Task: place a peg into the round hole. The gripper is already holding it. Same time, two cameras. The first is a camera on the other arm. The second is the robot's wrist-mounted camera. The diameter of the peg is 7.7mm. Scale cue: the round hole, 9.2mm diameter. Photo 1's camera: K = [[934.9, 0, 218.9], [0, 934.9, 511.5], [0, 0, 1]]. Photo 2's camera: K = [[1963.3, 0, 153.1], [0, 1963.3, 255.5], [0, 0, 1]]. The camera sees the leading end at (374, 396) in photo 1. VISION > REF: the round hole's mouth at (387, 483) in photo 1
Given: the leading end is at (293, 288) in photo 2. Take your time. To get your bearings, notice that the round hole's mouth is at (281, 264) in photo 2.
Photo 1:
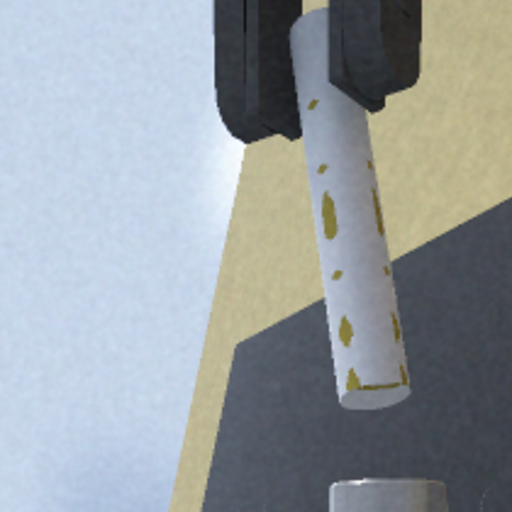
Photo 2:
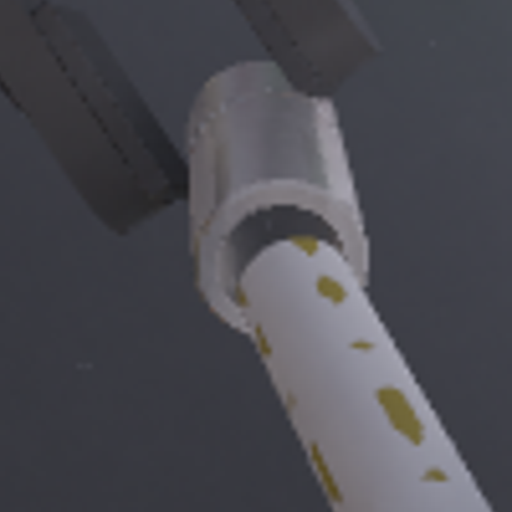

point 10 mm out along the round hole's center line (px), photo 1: (386, 393)
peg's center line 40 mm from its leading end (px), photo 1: (328, 87)
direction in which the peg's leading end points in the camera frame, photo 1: [0.09, 0.96, -0.26]
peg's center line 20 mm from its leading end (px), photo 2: (384, 460)
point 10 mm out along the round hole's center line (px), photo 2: (289, 324)
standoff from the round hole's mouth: 9 mm
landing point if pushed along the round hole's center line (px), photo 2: (285, 234)
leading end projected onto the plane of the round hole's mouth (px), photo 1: (375, 482)
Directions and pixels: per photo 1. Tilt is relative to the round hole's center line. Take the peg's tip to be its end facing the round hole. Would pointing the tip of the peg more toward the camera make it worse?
Yes
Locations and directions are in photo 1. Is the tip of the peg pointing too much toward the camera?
Yes
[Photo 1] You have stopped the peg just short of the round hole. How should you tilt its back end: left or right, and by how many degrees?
Right, 7°
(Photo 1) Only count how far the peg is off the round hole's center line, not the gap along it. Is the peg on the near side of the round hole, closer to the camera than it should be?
Yes
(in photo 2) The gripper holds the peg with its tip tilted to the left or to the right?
The tip is tilted to the left.
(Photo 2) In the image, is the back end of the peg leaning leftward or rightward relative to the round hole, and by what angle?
Rightward, 11°
